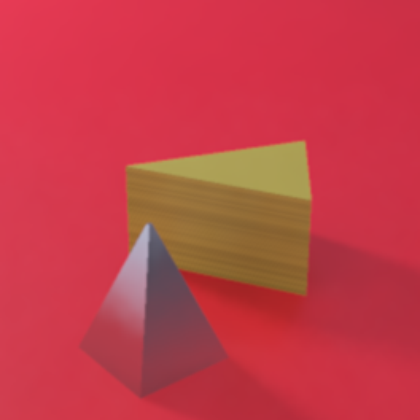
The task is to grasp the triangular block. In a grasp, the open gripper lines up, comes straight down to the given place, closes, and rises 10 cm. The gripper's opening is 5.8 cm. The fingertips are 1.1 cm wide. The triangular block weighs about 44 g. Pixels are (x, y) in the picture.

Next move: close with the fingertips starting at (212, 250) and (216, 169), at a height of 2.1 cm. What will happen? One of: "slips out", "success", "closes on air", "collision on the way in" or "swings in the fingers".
success
